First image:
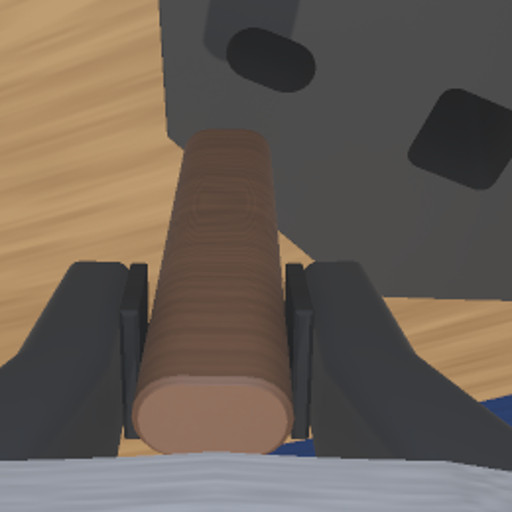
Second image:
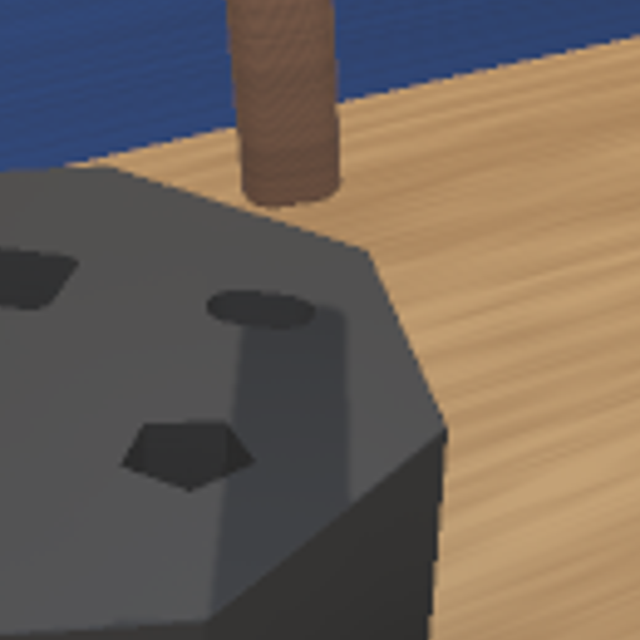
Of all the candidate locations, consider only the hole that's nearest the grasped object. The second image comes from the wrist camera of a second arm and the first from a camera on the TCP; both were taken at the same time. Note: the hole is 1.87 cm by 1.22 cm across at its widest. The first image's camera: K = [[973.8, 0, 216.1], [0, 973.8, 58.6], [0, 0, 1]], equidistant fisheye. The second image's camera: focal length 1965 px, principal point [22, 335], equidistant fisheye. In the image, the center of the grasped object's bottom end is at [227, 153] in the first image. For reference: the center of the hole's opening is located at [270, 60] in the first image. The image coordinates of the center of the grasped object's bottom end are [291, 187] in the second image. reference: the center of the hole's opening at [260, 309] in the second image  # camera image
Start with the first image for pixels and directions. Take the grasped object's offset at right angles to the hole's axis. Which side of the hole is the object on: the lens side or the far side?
the far side
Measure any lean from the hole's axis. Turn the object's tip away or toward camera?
toward
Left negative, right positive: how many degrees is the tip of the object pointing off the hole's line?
-3°
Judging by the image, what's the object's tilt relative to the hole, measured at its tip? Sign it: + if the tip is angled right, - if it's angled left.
-3°
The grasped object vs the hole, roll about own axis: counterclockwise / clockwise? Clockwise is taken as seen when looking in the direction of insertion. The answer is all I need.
counterclockwise
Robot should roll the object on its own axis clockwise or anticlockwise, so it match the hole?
clockwise
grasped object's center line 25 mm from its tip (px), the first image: [224, 196]
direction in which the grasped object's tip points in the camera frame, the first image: [0.03, -0.20, 0.98]
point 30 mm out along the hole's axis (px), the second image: [262, 144]
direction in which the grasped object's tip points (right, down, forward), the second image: [0.14, 0.68, 0.72]
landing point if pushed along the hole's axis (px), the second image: [290, 273]
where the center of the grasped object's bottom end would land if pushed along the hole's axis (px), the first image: [237, 110]
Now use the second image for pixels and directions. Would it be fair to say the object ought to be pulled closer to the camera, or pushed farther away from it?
pulled
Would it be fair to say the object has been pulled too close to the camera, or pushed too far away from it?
pushed
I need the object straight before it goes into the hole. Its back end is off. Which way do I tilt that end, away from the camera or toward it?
Away from the camera.
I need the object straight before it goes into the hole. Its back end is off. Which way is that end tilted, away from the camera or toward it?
Toward the camera.
